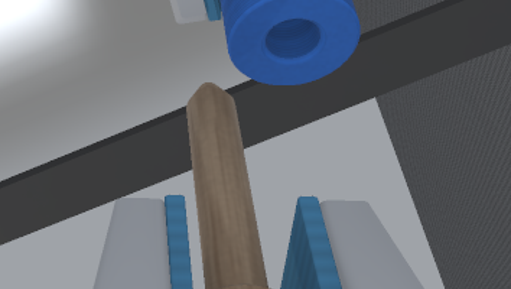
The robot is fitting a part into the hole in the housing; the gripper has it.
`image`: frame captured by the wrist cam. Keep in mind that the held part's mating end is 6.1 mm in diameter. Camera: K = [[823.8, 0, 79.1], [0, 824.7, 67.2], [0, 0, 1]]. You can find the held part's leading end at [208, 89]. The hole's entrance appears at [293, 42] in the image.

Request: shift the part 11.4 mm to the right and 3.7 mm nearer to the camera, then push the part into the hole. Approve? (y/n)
No. Swing the part's back end 8 degrees further from the camera, pivoting on its tip. Then make that move, and guide it straight in.
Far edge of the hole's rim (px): [296, 61]
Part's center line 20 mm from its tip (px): [224, 204]
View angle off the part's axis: 39 degrees
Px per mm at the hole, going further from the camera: 5.8
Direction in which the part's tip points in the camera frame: [0.04, -0.60, 0.80]
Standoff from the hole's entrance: 2.1 mm
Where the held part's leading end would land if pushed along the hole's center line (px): [206, 78]
